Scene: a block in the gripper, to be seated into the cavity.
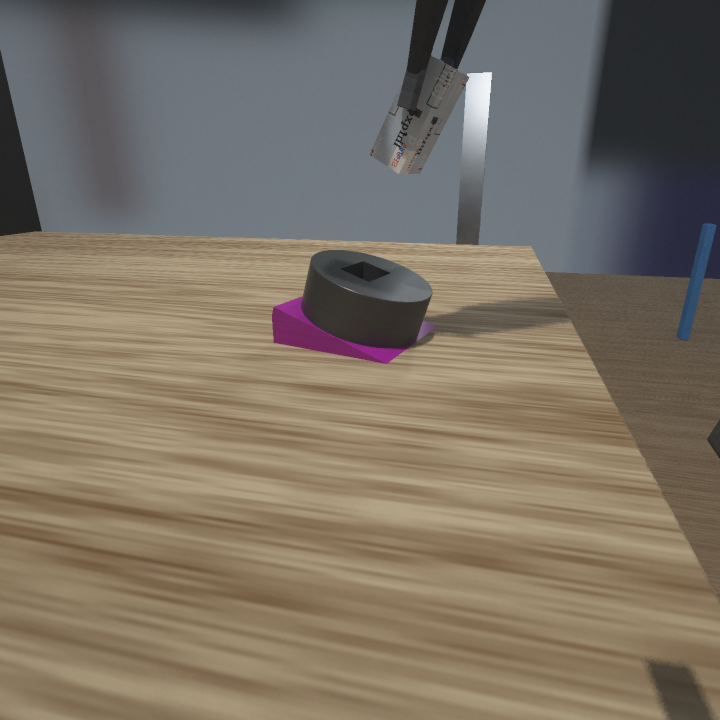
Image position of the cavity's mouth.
(366, 271)
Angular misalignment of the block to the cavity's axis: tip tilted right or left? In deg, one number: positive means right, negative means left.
-10.9
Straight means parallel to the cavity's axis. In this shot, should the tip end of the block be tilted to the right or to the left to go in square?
It should be tilted to the right.
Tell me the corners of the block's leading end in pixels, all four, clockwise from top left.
(369, 154), (392, 156), (419, 173), (398, 173)
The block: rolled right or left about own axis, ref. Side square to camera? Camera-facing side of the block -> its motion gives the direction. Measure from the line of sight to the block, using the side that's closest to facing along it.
left
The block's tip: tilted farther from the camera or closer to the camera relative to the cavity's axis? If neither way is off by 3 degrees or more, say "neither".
farther
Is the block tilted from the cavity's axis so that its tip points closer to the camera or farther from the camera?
farther
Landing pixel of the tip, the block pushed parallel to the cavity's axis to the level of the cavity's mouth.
(366, 271)
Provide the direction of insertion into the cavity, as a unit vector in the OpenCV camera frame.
[-0.26, 0.84, 0.47]
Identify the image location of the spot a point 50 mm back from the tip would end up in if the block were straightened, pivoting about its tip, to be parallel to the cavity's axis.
(420, 75)
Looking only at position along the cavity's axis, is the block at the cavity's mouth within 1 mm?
no
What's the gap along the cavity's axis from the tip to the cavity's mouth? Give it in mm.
71.4 mm
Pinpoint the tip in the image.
(395, 164)
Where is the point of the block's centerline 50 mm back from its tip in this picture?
(435, 81)
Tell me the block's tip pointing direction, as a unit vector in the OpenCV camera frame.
[-0.43, 0.74, 0.52]
